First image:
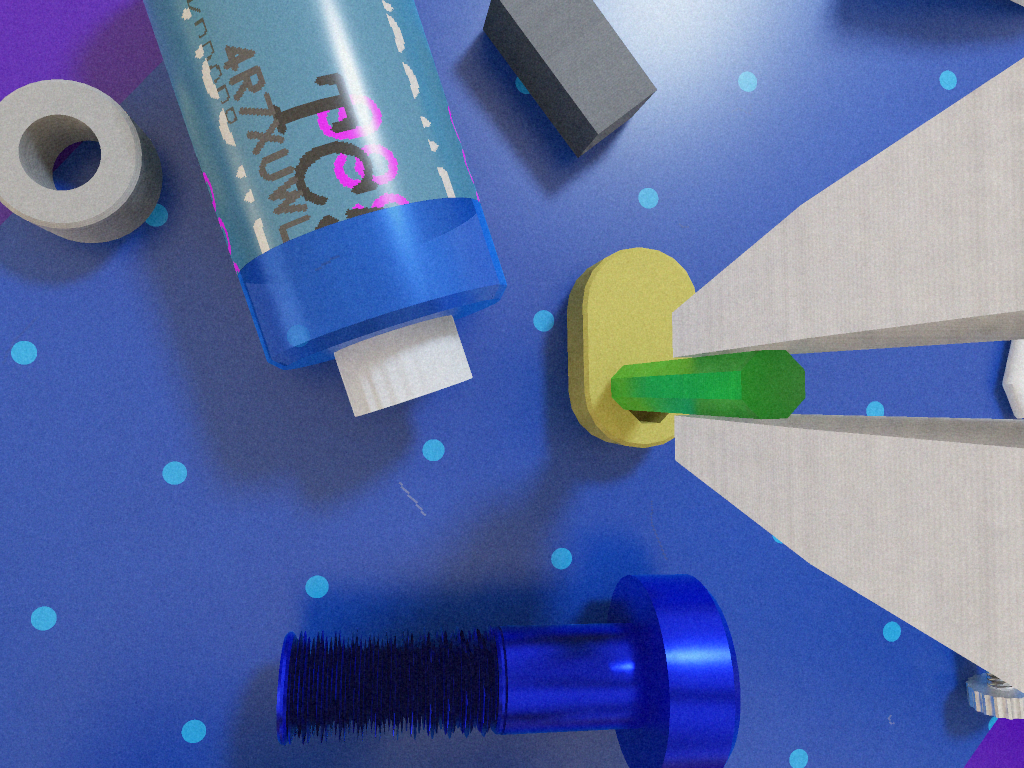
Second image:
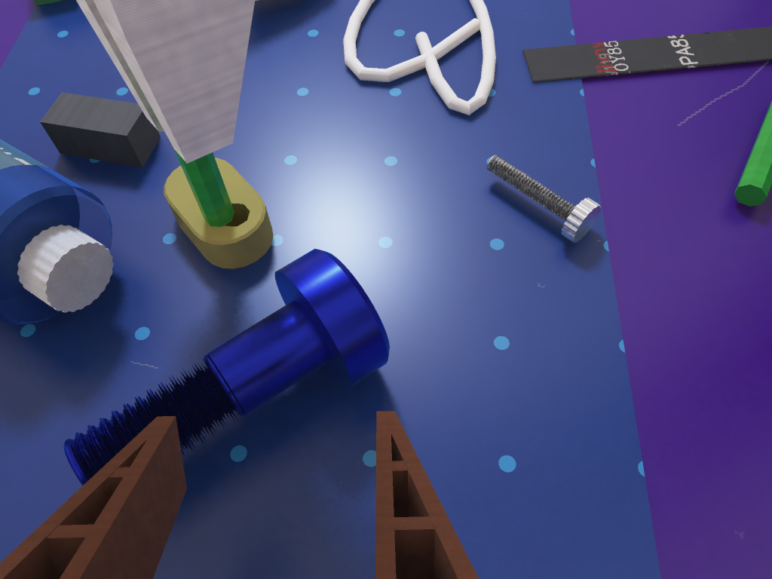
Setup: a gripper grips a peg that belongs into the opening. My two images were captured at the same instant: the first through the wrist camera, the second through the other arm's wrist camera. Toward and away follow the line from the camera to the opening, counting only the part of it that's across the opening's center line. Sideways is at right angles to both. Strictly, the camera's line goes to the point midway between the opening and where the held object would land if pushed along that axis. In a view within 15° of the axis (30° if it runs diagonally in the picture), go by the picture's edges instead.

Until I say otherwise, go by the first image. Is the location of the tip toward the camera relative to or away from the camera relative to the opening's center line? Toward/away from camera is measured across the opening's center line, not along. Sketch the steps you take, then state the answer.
The first image: tip at [632, 387], opening at [650, 400]
The second image: tip at [219, 215], opening at [234, 214]
Let g be the gap along the axis, d the offset away from the first image's camera, and s the offset downward in the first image
s ≈ -2.7 mm
In the first image it looks -3.7 mm out along the axis: 0.34 g + 0.94 d + 0.02 s = -3.7
In the second image it looks 1.3 mm out along the axis: 0.67 g + 0.19 d - 0.72 s = 1.3
Solving: g = 0.2 mm, d = -3.9 mm
Answer: Toward
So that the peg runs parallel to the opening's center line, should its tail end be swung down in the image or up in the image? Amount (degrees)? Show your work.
Tip at [632, 387]
50 mm back along its center line: [748, 384]
If it were straight, that would be at [748, 384]
The difference has a component of 0.0 px down in the image
At about 7.14 px/mm, that's 0.0 / 7.14 = 0.0 mm
Its tail end leans asin(0.0 / 50) = 0° that way
Answer: 0 deg
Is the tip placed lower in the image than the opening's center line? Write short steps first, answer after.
Tip at [632, 387], opening at [650, 400]
Gap along the axis ≈ 0.2 mm
Pushed straight in, it lands at [632, 387]
Its miss has a component of 13.0 px up in the image
Scale that way ≈ 4.88 px/mm
Offset = 13.0 / 4.88 = 2.7 mm
Answer: No
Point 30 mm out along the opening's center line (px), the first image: [713, 402]
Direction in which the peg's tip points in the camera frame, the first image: [-0.17, 0.01, 0.99]
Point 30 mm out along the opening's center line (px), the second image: [209, 147]
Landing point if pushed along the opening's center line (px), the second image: [219, 215]
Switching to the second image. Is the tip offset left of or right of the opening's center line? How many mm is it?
Left, 4.5 mm
